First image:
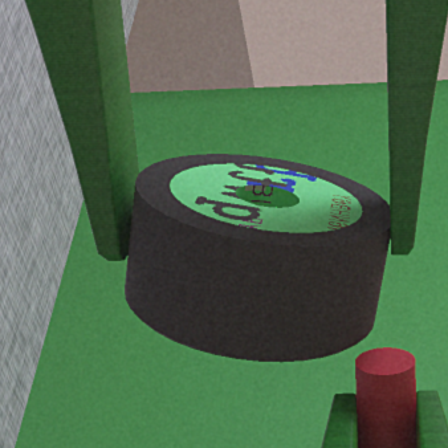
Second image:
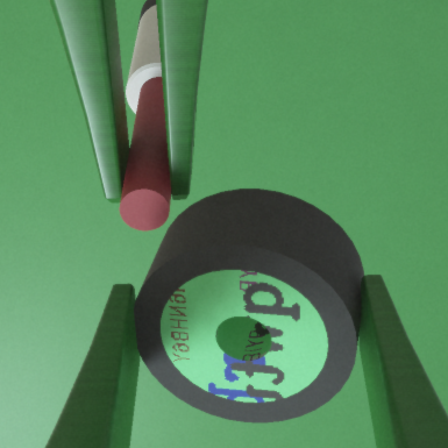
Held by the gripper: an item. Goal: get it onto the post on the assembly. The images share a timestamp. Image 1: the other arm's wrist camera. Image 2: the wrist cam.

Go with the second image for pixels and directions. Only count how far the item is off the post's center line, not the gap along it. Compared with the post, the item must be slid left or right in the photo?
Left
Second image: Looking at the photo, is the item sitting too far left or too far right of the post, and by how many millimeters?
Too far right, 19.2 mm
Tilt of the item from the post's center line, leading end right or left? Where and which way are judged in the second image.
Right
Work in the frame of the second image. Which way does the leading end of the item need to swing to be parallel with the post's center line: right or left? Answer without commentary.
Left
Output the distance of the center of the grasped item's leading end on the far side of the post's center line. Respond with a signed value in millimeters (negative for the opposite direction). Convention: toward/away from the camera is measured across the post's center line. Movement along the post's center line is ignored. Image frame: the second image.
9.7
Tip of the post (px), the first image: [385, 360]
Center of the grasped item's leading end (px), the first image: [251, 305]
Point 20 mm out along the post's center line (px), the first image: [381, 216]
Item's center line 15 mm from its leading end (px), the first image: [266, 204]
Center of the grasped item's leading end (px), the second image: [261, 274]
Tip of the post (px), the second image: [144, 210]
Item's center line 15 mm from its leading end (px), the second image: [245, 333]
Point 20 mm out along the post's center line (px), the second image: [134, 285]
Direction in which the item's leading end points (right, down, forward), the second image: [0.11, -0.50, 0.86]
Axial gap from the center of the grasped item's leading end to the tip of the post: 3.3 mm
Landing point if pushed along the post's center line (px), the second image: [260, 263]
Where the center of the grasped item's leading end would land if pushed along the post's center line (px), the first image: [253, 327]
